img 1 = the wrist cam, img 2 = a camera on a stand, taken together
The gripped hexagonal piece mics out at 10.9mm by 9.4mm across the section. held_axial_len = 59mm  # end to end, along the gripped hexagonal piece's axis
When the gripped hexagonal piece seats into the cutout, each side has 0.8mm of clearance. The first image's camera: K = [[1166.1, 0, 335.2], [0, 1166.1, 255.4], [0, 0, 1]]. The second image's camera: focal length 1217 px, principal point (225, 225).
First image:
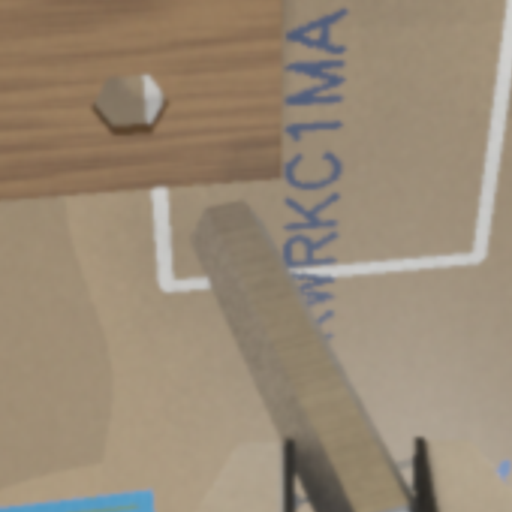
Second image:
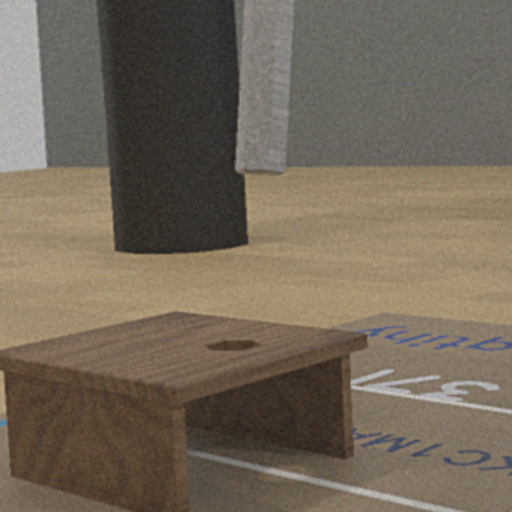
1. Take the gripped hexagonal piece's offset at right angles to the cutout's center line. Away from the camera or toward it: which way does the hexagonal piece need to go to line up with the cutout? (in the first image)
toward
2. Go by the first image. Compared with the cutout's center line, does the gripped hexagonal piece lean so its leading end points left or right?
Left
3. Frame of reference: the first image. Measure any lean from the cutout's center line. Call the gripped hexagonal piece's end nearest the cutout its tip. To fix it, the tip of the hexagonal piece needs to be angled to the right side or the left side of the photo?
It needs to be angled to the right side.
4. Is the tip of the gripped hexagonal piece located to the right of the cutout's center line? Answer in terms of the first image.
Yes
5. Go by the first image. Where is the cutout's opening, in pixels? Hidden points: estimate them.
(130, 106)
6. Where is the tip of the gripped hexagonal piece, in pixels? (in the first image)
(225, 229)
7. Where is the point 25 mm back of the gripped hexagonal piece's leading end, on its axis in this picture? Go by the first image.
(281, 340)
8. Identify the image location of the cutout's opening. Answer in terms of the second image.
(232, 345)
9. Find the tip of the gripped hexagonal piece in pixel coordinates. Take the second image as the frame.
(260, 174)
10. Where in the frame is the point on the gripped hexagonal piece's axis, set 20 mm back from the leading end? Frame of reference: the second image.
(264, 81)
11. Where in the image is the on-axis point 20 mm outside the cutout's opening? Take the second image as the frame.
(227, 251)
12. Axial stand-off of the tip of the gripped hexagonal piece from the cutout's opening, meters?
0.0355 m
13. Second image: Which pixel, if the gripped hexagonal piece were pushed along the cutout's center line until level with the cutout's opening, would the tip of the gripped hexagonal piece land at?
(267, 336)
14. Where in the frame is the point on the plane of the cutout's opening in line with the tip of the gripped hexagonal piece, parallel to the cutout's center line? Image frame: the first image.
(200, 100)
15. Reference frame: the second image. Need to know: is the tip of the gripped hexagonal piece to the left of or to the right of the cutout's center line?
Right
